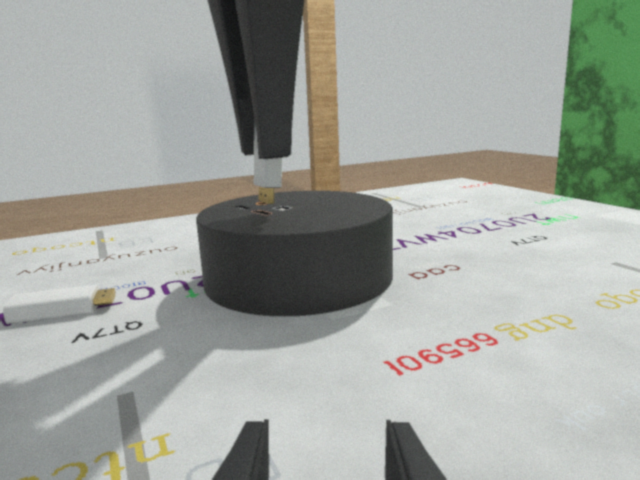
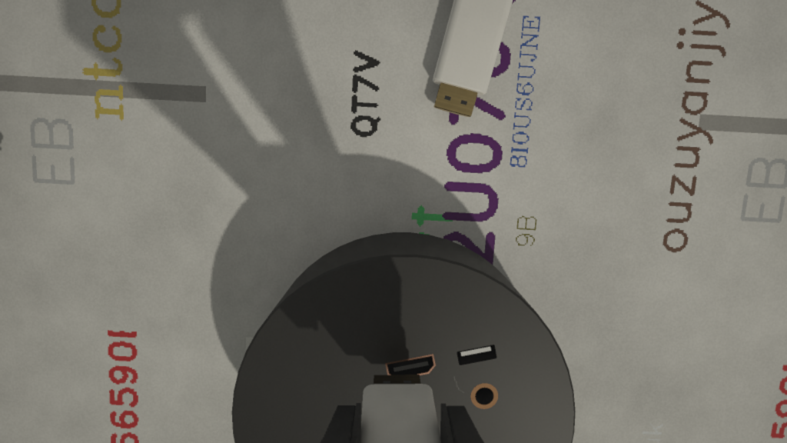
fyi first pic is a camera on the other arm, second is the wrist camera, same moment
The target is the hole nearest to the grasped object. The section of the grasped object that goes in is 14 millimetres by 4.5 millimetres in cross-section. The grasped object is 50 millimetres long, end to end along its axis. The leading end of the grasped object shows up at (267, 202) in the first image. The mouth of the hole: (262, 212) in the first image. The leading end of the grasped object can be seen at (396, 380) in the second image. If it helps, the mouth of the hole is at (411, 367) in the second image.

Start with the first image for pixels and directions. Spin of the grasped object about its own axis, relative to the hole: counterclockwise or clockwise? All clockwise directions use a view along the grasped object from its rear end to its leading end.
Clockwise
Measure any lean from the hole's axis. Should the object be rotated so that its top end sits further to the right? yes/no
no
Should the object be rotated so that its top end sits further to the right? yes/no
no
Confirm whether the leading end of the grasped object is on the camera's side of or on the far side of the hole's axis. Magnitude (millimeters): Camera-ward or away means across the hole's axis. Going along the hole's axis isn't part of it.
Camera's side, 3.9 mm
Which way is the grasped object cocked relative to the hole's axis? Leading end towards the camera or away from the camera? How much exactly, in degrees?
Towards, 4°
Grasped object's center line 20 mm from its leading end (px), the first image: (267, 165)
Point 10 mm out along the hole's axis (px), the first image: (261, 195)
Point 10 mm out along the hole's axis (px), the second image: (412, 382)
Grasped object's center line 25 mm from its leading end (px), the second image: (399, 435)
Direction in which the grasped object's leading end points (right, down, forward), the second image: [-0.03, -0.25, 0.97]
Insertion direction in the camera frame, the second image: [0.00, -0.14, 0.99]
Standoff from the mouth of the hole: 6.5 mm
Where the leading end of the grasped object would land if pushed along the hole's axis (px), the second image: (396, 371)
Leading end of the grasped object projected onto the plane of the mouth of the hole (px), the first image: (267, 213)
